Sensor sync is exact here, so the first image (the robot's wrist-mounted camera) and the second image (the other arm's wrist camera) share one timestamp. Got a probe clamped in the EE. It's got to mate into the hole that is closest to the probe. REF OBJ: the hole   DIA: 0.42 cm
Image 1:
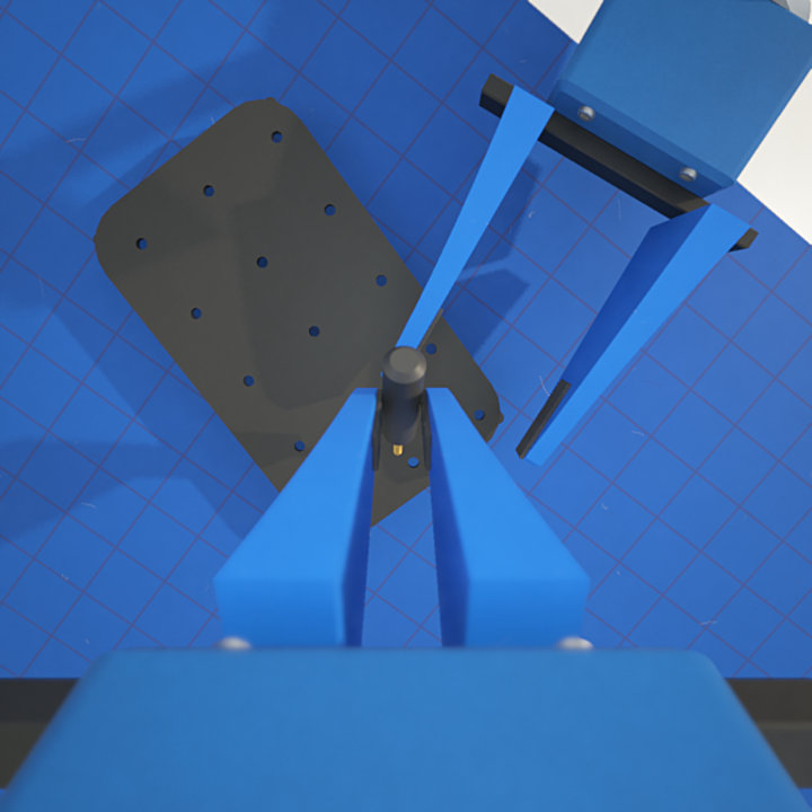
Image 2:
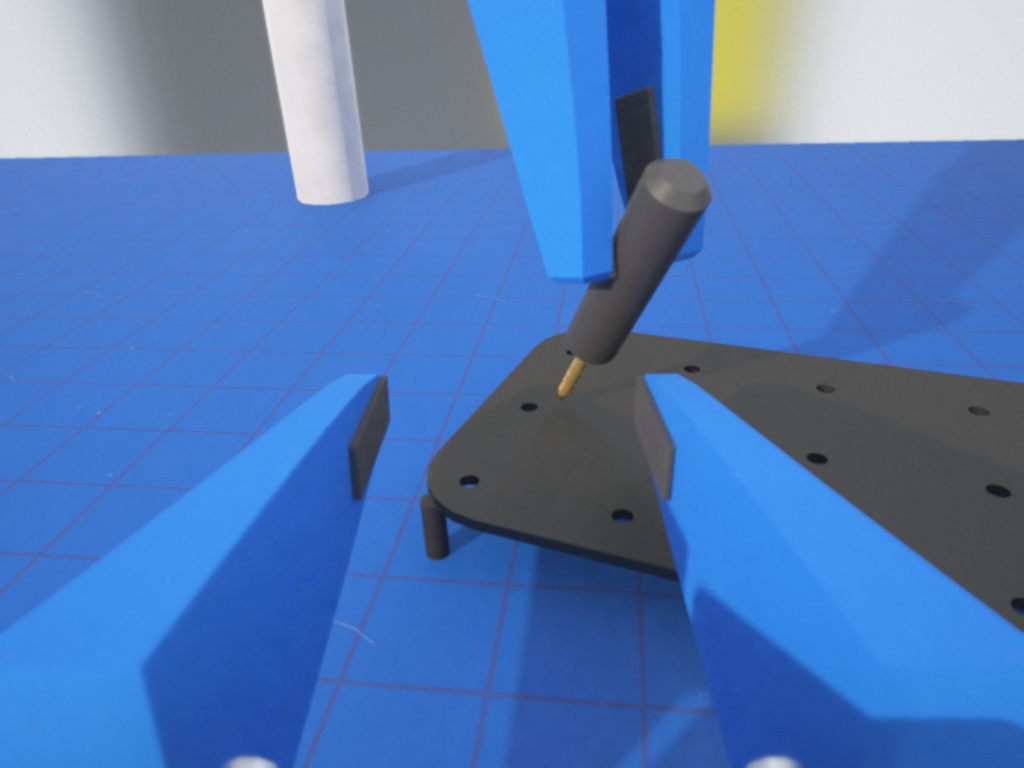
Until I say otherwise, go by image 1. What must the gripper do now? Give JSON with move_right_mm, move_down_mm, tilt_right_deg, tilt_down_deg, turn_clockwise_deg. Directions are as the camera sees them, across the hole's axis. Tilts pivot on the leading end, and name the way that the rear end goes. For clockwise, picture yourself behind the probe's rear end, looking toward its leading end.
{"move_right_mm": 6.3, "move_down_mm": 3.4, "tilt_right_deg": -2, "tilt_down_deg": 34, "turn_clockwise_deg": 0}
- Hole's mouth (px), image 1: [413, 462]
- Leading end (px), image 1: [397, 455]
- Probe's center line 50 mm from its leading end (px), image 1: [401, 397]
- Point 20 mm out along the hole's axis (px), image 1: [415, 477]
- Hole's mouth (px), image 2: [529, 407]
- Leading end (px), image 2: [559, 400]
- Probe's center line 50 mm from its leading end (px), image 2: [635, 263]
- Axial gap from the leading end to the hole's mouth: 1.3 mm
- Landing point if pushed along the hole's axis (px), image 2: [559, 405]
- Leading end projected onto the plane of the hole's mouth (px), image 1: [397, 454]
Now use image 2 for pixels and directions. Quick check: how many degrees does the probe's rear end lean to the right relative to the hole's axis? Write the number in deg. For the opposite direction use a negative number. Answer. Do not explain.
15
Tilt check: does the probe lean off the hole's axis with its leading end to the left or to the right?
Left
